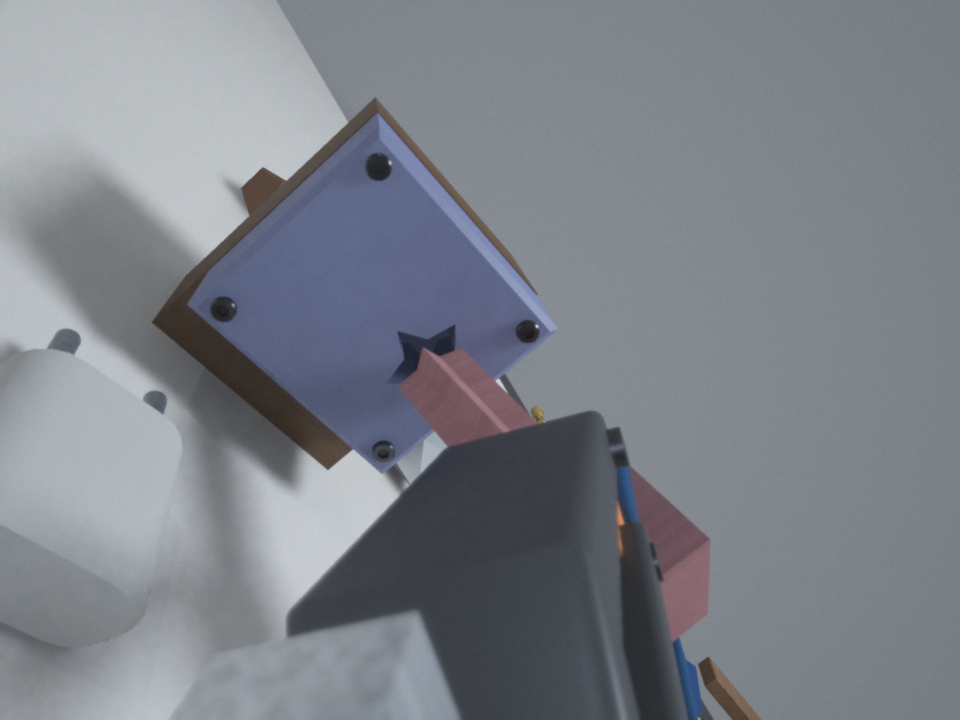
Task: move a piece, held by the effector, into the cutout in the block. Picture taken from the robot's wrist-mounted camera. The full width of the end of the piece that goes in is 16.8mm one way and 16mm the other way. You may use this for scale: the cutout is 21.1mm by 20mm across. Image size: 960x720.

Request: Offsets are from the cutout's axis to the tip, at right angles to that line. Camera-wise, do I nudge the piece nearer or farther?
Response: nearer

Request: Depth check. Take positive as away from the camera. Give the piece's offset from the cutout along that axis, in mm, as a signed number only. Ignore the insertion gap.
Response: +1

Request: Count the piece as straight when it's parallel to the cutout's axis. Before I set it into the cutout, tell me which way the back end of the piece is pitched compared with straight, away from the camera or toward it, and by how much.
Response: Away from the camera by 16°

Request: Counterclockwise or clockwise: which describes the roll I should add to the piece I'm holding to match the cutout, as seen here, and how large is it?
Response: Counterclockwise, 22°.

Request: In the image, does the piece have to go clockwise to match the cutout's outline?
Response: No.

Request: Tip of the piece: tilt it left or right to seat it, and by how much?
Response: Right by 22°

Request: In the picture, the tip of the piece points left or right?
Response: left
